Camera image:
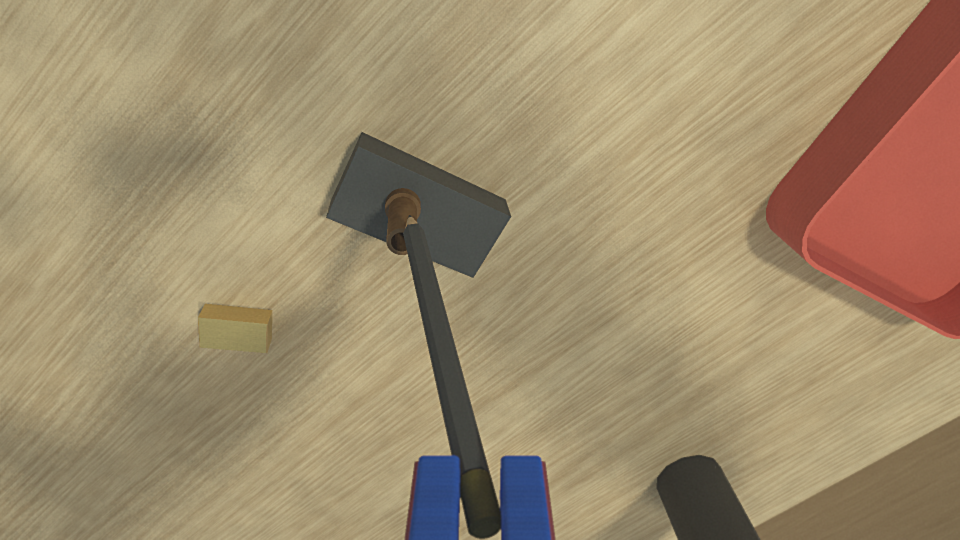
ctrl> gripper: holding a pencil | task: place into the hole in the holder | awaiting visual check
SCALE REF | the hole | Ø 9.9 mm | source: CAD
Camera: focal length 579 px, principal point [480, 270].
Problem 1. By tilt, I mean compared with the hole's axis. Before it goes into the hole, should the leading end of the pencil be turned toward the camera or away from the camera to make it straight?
away
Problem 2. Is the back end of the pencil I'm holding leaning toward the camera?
No.
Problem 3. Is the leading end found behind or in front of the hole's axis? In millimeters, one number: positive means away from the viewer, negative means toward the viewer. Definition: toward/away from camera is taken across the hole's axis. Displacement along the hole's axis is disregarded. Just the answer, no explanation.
-14.3
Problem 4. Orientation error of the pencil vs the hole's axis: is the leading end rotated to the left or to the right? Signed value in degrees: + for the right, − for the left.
-7
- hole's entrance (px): [401, 241]
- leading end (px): [409, 215]
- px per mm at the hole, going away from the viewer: 1.9
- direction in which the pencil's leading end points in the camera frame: [-0.22, -0.58, 0.79]
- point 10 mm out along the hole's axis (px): [401, 253]
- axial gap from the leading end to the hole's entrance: 2.0 mm
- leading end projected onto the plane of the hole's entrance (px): [409, 213]
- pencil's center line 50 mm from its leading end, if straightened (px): [409, 277]
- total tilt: 8°
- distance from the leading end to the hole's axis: 14.6 mm
